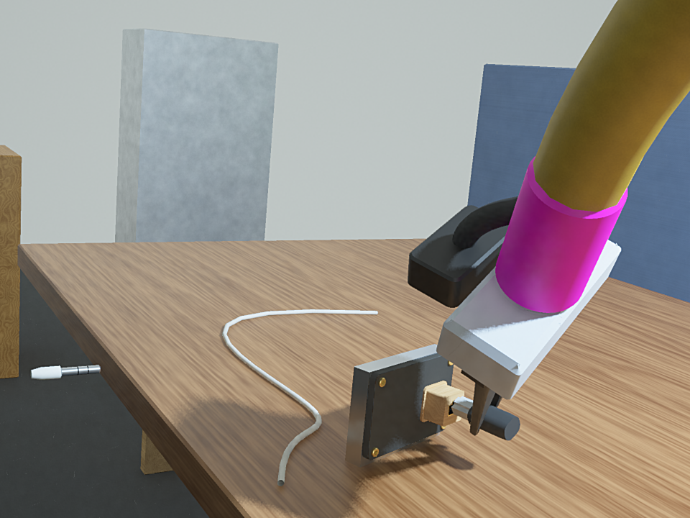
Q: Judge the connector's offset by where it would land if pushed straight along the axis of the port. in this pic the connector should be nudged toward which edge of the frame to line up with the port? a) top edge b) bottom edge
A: b
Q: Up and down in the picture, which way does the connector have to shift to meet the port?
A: Down
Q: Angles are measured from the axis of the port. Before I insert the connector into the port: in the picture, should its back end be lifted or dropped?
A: Lifted
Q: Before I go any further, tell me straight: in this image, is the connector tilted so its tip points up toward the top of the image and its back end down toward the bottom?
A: Yes
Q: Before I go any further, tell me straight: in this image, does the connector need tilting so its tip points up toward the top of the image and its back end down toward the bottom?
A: No
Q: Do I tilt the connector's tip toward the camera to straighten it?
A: Yes.
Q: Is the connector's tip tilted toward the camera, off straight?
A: No.
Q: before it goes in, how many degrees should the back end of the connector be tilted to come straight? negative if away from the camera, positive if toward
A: -5°
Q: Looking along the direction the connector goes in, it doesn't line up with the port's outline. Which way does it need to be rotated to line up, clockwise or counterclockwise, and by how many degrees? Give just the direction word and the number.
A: clockwise 30
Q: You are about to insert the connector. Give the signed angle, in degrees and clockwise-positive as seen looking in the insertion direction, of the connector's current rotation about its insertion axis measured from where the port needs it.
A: -30°
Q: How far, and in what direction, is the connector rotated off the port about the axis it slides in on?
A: 30 degrees counterclockwise
